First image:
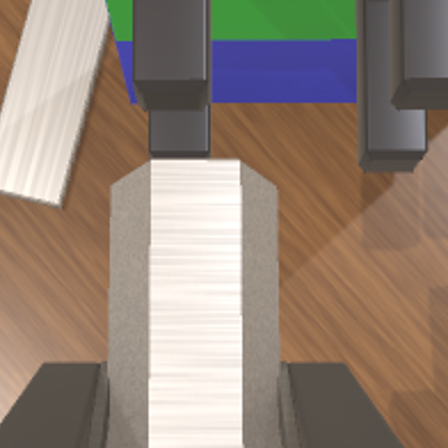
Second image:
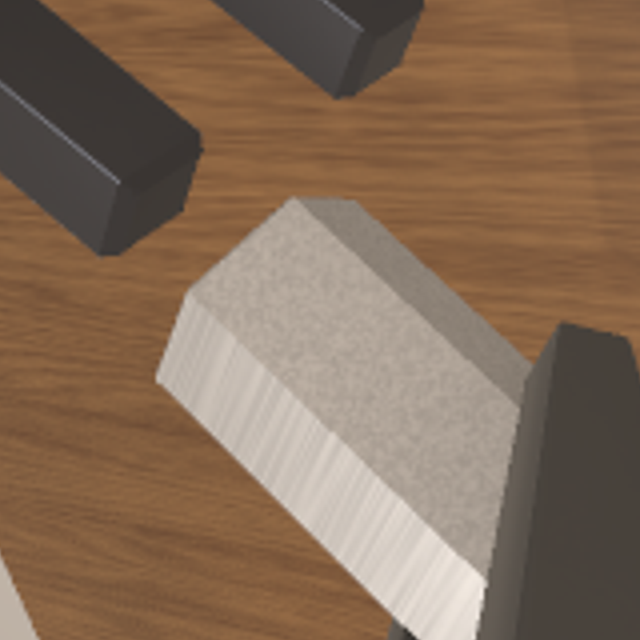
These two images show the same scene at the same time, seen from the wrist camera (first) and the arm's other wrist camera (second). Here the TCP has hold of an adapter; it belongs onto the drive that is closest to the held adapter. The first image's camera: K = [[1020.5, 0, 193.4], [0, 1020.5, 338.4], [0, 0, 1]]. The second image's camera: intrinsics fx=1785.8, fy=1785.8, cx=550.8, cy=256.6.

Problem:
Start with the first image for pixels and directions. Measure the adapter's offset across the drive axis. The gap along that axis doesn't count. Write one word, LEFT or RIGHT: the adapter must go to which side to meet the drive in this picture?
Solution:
LEFT
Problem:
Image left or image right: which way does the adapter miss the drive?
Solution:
Image right
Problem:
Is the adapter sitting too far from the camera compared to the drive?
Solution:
No
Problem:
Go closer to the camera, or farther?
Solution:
Farther.
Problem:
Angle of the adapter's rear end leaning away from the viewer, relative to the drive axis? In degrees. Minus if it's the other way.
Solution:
-5
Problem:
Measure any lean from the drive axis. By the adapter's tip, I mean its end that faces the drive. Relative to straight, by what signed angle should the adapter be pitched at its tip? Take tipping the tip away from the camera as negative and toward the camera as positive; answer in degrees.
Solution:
+5°
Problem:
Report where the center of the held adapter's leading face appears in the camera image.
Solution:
x=194, y=184
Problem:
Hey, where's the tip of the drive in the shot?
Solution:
x=172, y=102
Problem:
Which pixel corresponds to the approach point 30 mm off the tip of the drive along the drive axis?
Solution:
x=170, y=337
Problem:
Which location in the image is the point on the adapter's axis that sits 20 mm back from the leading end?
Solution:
x=194, y=343
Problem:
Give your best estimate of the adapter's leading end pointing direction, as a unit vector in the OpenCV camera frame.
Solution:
[0.00, -0.98, 0.19]
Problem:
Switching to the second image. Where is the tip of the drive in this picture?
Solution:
x=161, y=203
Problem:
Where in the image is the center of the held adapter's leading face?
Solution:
x=254, y=285
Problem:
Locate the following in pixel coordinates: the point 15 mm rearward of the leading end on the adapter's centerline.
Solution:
x=392, y=417
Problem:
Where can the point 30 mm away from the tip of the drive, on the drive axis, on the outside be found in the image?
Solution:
x=448, y=442
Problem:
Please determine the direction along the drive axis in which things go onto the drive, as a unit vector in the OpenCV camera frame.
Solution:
[-0.77, -0.61, 0.17]
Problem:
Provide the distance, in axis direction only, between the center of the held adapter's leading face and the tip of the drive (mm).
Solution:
11
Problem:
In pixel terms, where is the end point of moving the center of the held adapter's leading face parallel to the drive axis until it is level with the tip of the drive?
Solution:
x=145, y=195
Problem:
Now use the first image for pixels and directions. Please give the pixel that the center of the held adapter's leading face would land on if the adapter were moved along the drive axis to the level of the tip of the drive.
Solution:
x=194, y=95
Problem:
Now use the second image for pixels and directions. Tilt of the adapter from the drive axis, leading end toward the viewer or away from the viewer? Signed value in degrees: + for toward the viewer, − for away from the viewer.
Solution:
-3
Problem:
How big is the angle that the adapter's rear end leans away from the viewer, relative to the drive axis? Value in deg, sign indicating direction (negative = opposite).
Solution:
-3
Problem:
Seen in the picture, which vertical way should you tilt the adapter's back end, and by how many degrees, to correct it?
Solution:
Up, 4°
